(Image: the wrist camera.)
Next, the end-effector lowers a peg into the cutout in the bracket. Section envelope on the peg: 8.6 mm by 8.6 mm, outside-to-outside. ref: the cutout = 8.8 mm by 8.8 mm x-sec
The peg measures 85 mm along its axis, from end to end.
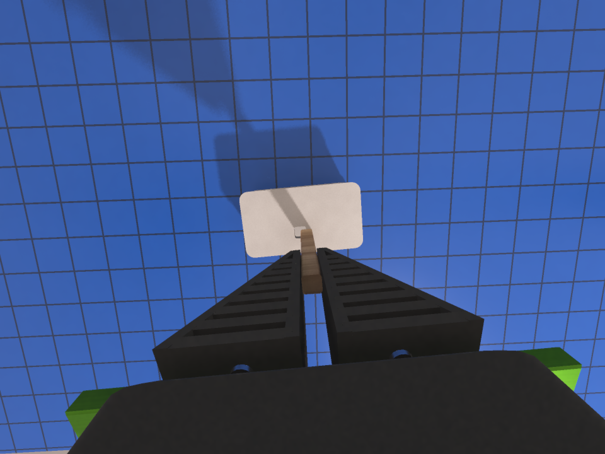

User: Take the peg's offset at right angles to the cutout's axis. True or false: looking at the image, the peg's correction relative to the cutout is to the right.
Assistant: False
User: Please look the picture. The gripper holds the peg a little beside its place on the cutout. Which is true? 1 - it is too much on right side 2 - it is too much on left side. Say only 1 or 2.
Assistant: 1
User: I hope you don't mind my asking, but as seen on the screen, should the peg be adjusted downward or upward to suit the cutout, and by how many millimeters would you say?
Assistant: Upward, 1.7 mm
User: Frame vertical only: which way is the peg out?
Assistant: Toward the bottom
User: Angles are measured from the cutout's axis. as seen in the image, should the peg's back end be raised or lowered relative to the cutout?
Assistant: it should be raised.
